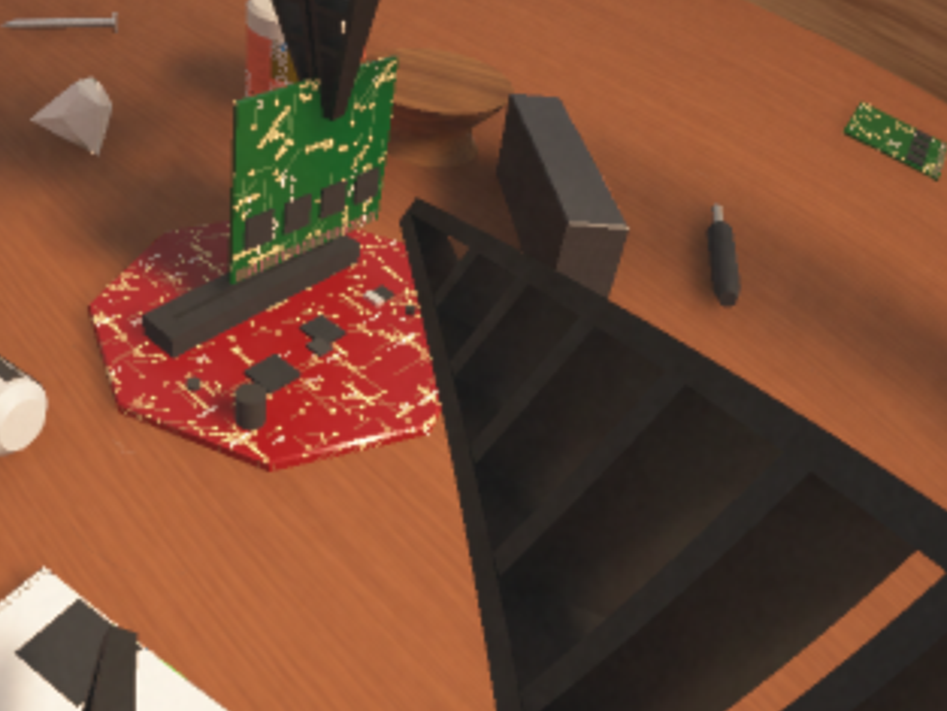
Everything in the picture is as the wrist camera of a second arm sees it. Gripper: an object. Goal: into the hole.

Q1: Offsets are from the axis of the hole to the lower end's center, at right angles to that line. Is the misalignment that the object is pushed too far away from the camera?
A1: Yes

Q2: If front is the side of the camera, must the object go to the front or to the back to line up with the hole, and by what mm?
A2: To the front, 11.6 mm.

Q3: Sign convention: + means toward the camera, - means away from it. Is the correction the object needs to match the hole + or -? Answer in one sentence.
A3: The correction is +.

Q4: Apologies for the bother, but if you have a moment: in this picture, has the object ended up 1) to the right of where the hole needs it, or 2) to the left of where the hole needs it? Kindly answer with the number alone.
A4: 1

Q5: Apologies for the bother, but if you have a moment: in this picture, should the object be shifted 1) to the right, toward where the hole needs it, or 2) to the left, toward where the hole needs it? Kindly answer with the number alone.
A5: 2
